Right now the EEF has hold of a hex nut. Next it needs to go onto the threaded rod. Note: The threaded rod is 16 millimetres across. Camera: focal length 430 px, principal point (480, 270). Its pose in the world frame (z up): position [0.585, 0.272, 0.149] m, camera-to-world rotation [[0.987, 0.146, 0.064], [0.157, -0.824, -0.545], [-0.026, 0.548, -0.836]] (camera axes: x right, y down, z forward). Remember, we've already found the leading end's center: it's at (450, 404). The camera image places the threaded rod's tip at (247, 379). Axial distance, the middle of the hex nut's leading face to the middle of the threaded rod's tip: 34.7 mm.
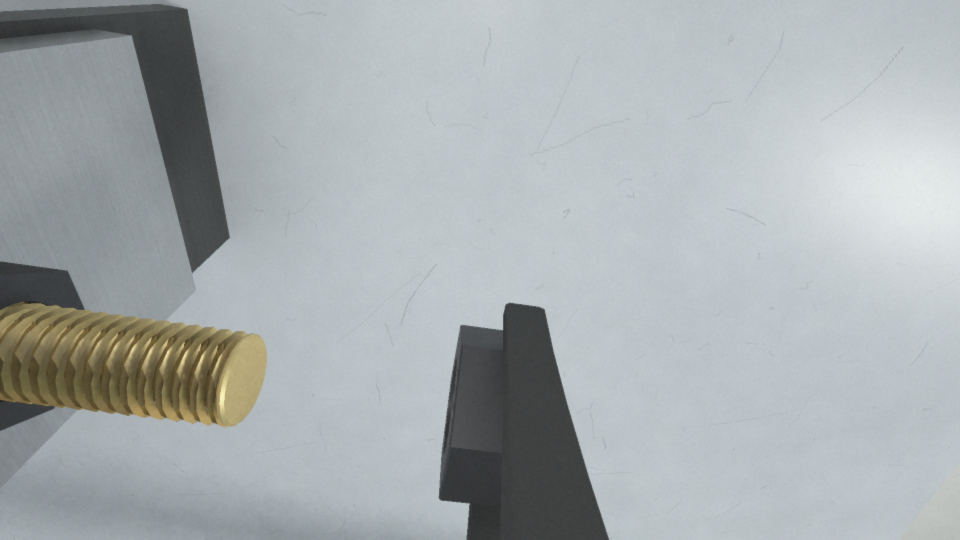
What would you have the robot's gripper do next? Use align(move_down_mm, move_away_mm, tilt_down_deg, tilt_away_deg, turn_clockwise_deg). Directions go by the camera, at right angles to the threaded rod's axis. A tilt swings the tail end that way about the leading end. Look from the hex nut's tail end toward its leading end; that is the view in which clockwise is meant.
align(0.0, 0.0, 0, 0, 0)

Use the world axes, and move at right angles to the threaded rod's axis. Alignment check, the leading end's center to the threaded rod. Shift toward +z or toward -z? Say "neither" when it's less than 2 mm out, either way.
neither

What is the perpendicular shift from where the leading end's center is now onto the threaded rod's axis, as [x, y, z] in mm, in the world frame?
[0.0, 0.0, 0.0]

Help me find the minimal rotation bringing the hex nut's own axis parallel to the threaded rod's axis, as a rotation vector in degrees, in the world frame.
[0, 0, 0]

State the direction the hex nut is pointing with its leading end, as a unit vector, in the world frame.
[-1.00, 0.00, 0.00]

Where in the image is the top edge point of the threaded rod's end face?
(259, 337)

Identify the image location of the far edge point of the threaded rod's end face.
(263, 381)

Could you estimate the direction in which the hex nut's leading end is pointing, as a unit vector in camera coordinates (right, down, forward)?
[-0.99, -0.14, -0.07]

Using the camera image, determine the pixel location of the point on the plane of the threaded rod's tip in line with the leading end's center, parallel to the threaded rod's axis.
(247, 379)
